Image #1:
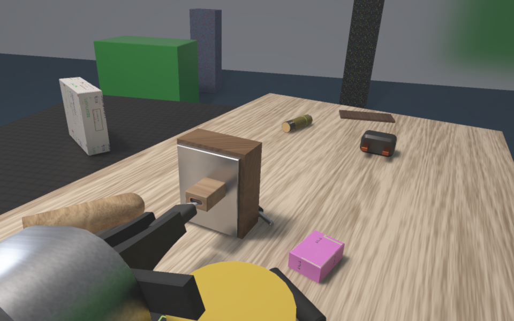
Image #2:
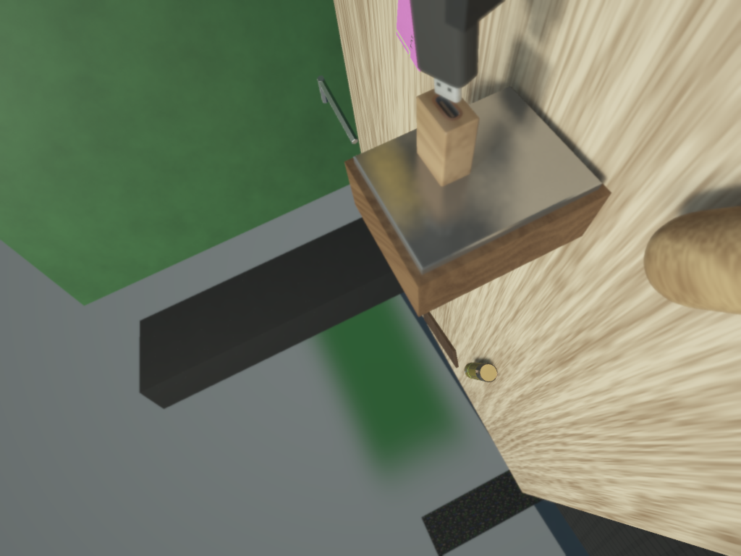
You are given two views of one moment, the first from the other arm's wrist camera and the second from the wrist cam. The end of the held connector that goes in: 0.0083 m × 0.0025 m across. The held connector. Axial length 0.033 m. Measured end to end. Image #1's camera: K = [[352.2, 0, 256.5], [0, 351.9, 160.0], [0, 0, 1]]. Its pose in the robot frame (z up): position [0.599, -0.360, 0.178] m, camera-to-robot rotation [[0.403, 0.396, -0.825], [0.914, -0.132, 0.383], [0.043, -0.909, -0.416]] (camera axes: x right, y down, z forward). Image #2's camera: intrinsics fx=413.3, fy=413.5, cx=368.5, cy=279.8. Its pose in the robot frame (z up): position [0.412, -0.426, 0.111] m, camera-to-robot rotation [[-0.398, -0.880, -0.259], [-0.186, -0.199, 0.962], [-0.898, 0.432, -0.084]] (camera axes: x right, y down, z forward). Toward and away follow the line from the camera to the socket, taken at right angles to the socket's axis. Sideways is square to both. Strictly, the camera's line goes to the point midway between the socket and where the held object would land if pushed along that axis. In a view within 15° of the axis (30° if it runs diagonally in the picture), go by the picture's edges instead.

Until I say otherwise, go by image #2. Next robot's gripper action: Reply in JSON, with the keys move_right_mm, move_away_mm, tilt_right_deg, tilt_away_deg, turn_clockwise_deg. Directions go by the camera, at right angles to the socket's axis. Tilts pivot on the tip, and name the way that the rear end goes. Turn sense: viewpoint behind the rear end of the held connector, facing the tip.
{"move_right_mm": 0.0, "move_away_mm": 0.0, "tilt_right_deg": 6, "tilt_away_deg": -1, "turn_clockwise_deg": 18}
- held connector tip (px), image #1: (192, 204)
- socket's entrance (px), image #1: (196, 201)
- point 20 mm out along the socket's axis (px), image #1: (175, 217)
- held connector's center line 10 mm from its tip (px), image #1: (183, 211)
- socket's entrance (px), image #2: (447, 106)
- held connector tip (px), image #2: (448, 95)
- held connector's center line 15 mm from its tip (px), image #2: (445, 40)
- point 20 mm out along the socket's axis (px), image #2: (452, 35)
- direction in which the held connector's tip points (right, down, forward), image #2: [0.21, 0.44, 0.87]
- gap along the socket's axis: 4 mm
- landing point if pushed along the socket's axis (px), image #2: (447, 106)
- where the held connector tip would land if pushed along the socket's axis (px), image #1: (196, 201)
